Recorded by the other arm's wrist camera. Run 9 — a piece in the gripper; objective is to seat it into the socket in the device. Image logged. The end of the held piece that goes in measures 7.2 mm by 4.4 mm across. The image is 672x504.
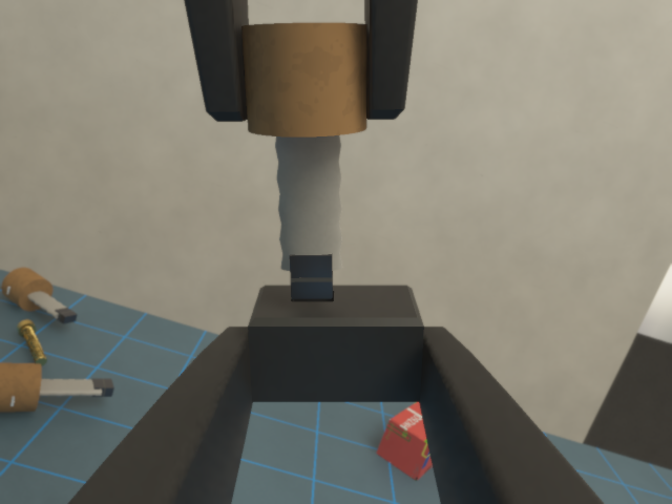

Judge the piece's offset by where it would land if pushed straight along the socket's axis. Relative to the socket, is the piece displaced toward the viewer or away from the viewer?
Toward the viewer

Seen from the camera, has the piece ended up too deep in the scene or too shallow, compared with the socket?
Too shallow
